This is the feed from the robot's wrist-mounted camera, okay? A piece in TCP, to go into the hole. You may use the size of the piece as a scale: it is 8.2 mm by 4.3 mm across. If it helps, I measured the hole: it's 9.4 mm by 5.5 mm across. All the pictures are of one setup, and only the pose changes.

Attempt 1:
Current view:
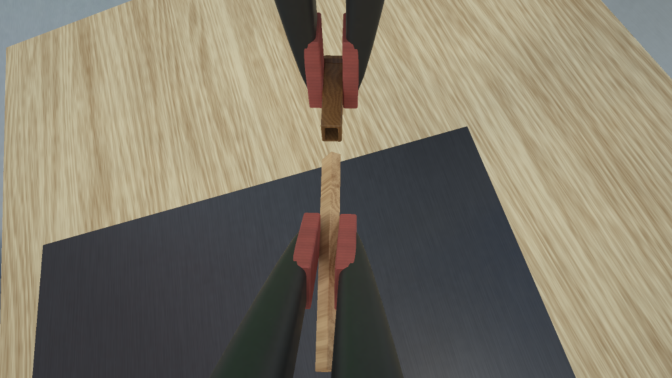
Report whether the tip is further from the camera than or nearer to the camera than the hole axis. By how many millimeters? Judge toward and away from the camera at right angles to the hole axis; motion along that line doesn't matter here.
4 mm further

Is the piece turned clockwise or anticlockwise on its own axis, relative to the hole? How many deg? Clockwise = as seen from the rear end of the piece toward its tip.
31° clockwise

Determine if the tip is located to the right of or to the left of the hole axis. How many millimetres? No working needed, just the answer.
0 mm

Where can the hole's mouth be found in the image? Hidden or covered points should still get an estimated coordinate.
[331, 134]

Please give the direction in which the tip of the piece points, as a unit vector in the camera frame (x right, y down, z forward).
[0.02, -0.90, 0.43]

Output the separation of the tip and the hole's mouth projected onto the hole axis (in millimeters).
8

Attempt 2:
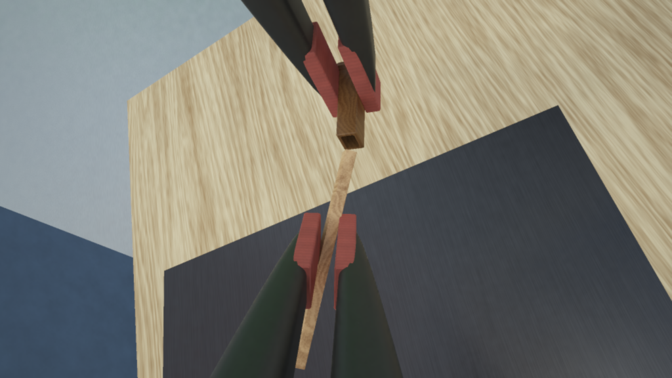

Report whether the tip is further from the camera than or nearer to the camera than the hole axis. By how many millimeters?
2 mm nearer

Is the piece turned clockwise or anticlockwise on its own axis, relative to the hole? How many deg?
30° clockwise

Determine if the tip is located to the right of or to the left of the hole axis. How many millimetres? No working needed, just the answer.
0 mm

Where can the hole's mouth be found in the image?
[350, 141]

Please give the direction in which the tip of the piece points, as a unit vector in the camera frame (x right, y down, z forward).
[0.23, -0.97, 0.11]

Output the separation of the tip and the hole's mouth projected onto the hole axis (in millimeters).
6

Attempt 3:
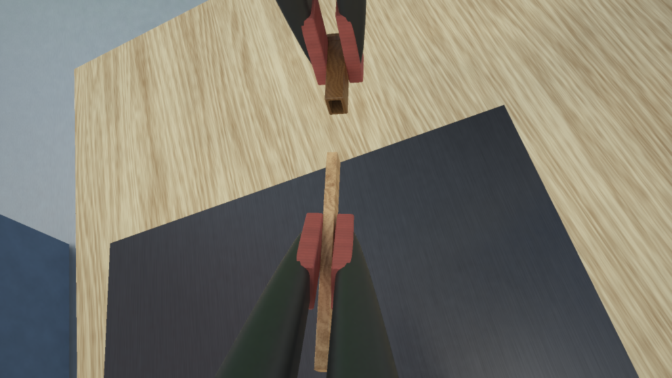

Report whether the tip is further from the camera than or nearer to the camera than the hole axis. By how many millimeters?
0 mm

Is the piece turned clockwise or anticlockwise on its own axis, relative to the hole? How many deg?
0°

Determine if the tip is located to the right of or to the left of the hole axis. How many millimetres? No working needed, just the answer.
0 mm

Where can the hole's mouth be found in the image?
[336, 106]

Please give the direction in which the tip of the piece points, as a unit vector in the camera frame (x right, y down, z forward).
[0.04, -0.90, 0.43]

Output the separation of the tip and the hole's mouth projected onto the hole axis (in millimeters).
25

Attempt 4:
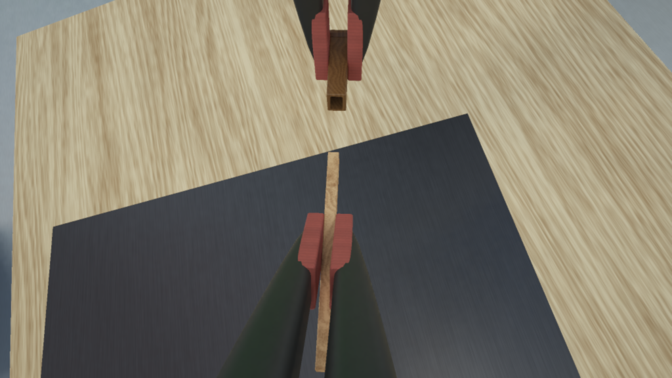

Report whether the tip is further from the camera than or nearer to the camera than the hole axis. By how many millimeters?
0 mm

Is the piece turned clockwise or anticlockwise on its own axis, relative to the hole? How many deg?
0°

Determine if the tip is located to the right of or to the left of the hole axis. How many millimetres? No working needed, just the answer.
0 mm

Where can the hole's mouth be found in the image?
[336, 103]

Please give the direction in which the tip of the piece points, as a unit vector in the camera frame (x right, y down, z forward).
[0.05, -0.90, 0.43]

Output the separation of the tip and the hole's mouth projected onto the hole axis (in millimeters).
27

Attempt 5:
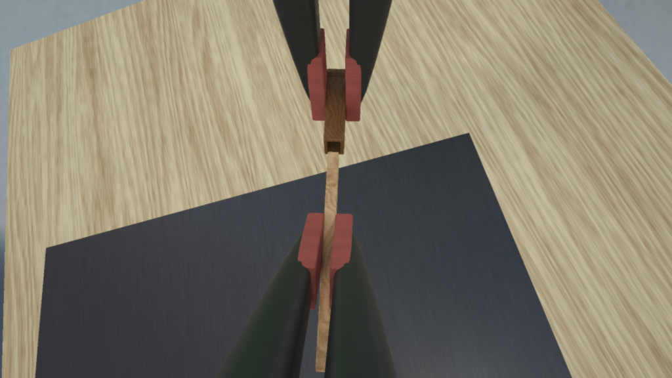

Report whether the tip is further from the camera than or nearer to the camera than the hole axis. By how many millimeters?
0 mm

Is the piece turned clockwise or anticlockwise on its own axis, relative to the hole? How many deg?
0°

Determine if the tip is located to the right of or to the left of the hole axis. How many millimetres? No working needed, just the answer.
0 mm

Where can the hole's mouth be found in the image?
[333, 147]

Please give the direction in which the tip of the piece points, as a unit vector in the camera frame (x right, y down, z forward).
[0.04, -0.90, 0.43]

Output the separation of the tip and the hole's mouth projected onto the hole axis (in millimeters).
4
